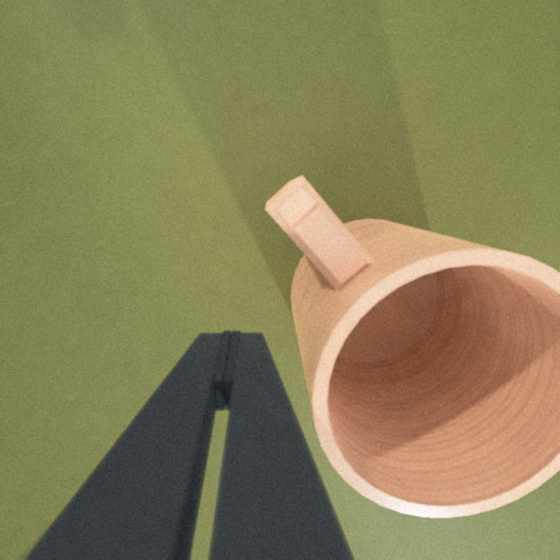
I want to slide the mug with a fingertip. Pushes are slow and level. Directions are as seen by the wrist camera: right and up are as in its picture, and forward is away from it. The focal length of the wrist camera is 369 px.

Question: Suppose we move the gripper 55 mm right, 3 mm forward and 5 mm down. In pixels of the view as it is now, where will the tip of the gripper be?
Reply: (429, 359)

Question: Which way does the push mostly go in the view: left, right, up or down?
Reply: right

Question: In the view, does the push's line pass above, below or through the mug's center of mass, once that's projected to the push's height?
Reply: Below it

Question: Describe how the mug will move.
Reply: It slides, and turns counterclockwise by about 10° (seen from above).
